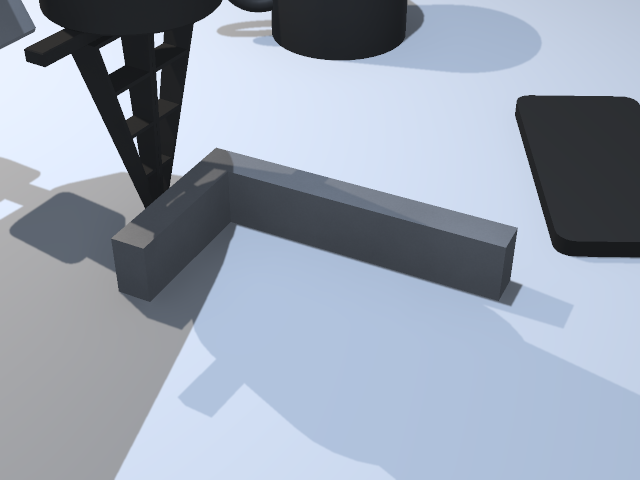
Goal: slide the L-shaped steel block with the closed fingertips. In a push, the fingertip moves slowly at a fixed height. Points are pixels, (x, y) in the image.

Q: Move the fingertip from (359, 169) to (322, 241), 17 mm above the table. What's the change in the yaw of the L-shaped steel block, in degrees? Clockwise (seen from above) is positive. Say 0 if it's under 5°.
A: 24
